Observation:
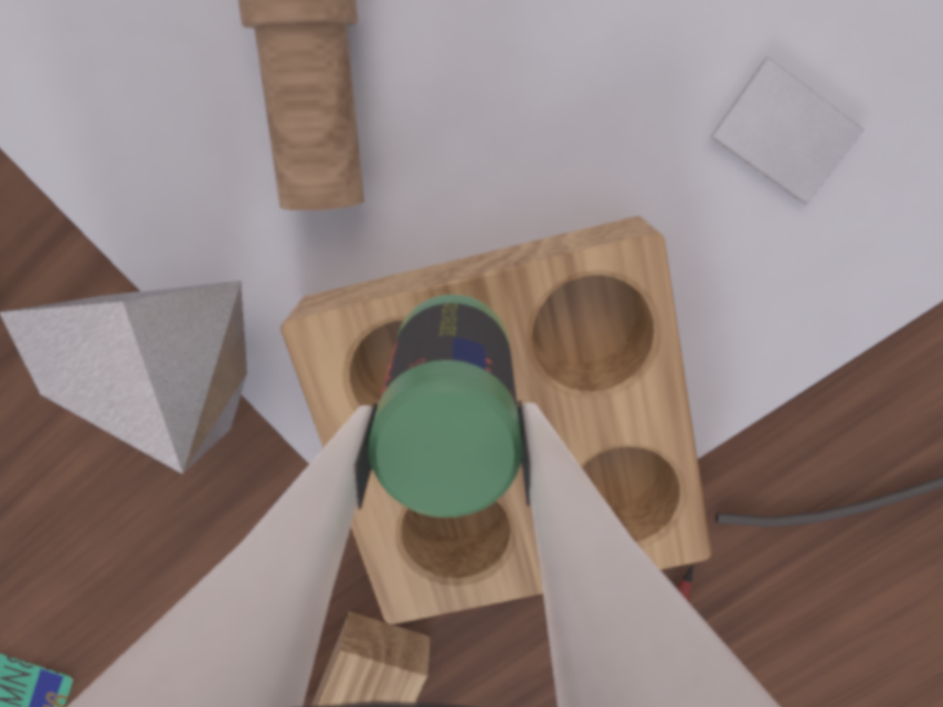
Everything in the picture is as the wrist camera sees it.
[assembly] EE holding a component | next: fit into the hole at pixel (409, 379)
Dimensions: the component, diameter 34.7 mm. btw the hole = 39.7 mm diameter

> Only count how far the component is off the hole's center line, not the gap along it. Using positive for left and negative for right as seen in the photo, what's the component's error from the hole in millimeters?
-12.3 mm
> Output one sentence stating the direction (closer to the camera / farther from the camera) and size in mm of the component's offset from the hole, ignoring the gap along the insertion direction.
The component is 17.8 mm closer to the camera.
